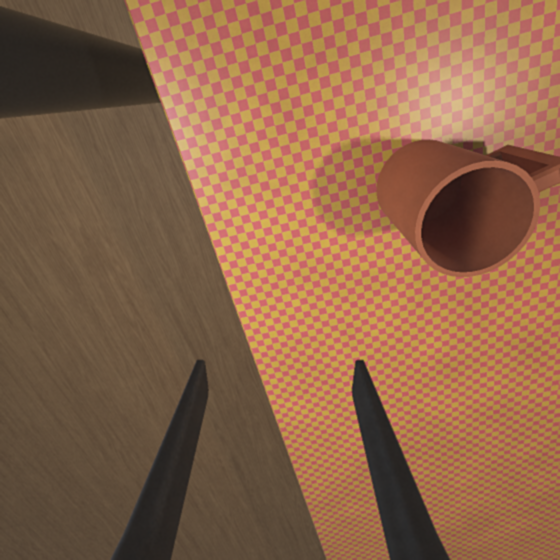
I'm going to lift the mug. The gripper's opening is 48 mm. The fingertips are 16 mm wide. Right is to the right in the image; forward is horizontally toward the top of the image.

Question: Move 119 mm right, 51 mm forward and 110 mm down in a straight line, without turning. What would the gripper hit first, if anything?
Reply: Nothing
